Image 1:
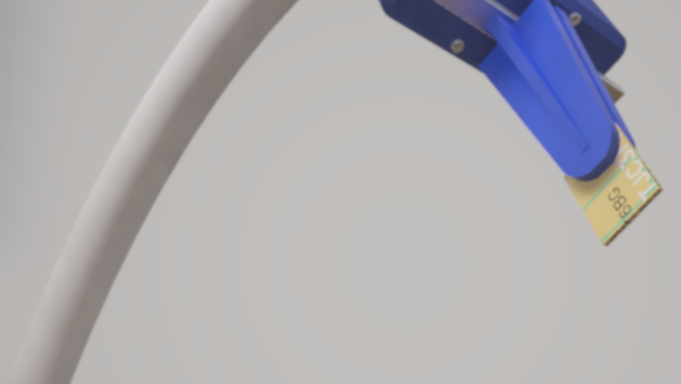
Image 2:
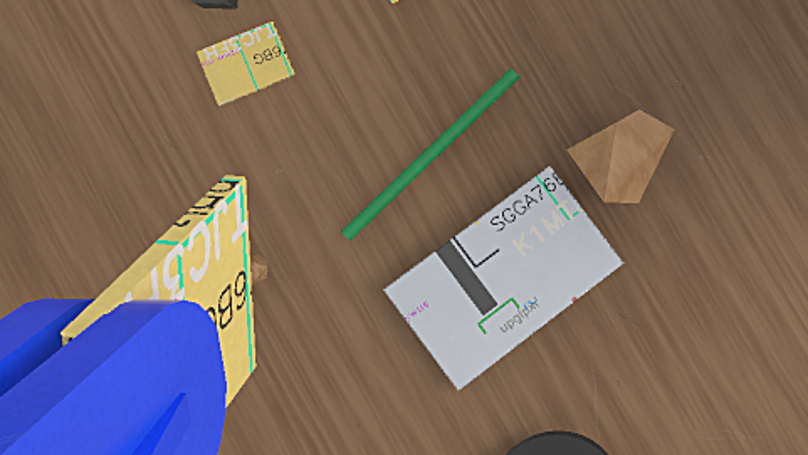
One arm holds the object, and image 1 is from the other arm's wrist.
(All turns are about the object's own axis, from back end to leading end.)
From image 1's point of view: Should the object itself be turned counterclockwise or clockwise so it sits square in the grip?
Clockwise
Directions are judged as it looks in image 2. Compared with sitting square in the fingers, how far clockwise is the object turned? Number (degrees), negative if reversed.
+5.0
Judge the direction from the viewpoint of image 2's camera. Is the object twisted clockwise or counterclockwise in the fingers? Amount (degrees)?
Clockwise, 5.0°
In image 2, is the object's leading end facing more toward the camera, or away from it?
Away
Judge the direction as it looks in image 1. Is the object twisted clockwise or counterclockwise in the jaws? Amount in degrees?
Counterclockwise, 5.0°
